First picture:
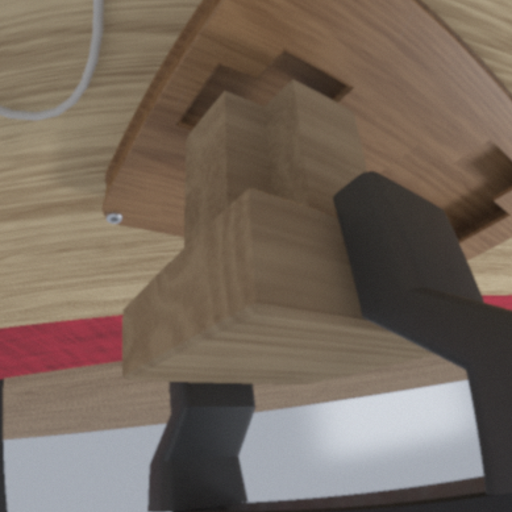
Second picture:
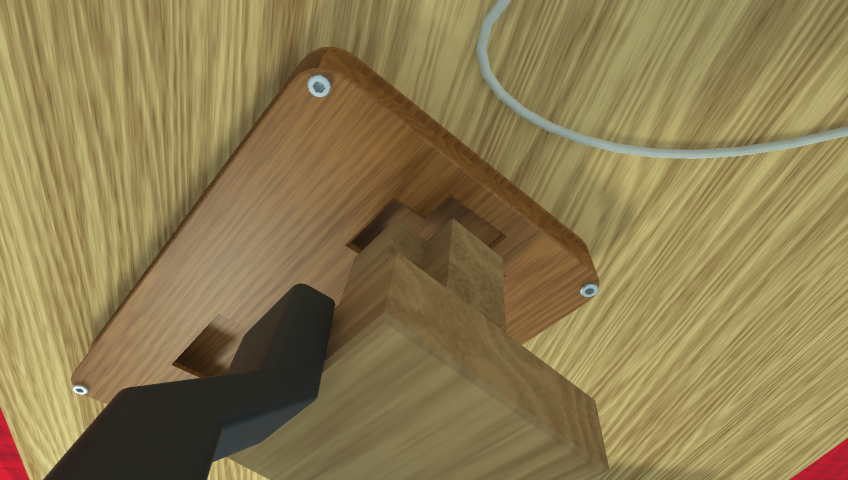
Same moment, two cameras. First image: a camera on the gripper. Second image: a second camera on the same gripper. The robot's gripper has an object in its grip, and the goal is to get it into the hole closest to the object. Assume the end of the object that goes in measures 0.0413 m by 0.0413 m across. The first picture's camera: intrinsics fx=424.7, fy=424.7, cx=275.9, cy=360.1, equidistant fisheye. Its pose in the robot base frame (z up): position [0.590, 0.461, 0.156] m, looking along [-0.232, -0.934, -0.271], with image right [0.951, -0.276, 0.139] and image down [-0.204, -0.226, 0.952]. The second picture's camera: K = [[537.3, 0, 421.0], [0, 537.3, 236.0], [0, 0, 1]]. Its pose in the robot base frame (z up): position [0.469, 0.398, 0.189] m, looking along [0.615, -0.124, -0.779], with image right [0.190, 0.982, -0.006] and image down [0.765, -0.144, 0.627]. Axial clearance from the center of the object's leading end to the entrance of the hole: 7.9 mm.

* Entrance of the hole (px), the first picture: [268, 123]
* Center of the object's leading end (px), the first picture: [273, 140]
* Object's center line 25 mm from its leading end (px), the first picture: [280, 219]
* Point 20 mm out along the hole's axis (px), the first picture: [279, 174]
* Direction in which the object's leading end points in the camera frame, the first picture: [-0.07, -0.98, 0.18]
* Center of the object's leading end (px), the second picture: [429, 278]
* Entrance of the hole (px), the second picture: [427, 260]
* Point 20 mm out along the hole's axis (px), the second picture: [427, 308]
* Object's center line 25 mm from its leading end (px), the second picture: [420, 339]
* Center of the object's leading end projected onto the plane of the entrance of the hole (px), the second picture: [428, 261]
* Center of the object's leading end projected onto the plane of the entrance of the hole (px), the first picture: [269, 121]
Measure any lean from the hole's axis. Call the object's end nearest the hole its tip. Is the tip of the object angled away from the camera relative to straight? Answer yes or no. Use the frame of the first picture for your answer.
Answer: no
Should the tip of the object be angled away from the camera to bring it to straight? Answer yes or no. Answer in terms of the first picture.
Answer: yes
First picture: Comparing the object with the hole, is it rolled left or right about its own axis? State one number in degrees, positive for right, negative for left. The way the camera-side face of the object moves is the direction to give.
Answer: 0.0
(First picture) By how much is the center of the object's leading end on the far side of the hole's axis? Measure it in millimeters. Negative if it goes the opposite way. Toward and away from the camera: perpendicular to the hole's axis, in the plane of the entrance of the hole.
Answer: -1
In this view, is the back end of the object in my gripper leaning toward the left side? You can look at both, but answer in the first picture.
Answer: Yes
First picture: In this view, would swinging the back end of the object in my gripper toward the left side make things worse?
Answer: Yes
